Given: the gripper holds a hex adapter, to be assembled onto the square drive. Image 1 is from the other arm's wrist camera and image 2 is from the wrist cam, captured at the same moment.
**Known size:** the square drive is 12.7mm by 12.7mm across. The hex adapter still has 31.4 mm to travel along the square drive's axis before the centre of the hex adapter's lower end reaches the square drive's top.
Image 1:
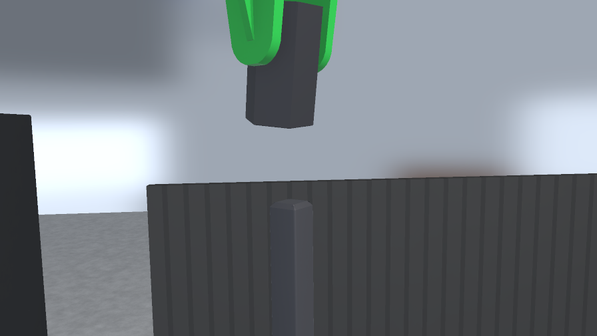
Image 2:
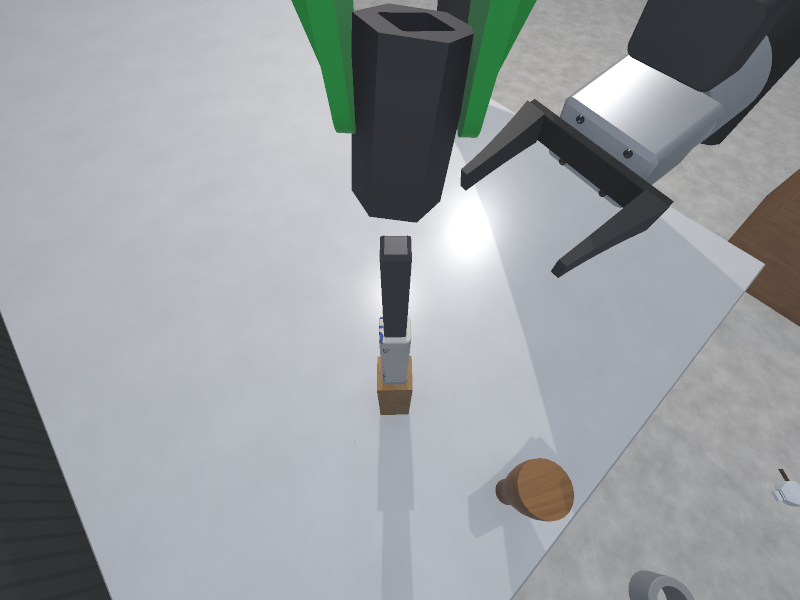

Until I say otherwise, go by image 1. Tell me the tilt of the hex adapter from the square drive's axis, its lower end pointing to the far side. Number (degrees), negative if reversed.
+10.3
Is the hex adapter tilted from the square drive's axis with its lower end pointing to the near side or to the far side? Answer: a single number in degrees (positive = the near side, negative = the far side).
-10.3
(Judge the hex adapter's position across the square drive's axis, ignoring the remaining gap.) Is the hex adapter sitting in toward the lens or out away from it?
out
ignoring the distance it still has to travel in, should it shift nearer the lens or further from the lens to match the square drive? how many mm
nearer the lens, 3.5 mm
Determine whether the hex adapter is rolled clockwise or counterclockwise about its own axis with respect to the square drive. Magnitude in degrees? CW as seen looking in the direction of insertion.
Counterclockwise, 24.8°
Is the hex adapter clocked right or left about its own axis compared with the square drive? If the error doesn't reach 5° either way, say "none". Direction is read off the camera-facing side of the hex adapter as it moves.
Right
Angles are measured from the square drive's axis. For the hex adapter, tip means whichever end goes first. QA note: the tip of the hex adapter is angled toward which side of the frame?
Left
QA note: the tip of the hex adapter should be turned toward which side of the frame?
Right
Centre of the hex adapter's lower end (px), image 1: (278, 122)
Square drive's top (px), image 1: (291, 201)
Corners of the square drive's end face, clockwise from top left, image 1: (272, 202), (288, 198), (309, 200), (294, 204)
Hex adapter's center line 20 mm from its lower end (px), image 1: (281, 70)
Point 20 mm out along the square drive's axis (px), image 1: (290, 151)
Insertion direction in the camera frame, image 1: [0.01, 0.99, 0.10]
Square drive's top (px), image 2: (395, 245)
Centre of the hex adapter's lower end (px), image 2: (395, 196)
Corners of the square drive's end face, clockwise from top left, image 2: (382, 234), (408, 234), (409, 256), (382, 256)
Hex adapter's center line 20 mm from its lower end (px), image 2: (403, 131)
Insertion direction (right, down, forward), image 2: [-0.02, 0.49, 0.87]
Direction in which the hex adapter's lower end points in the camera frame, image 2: [-0.11, 0.63, 0.77]
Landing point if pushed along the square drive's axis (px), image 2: (395, 257)
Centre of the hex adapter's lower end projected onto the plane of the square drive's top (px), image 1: (280, 200)
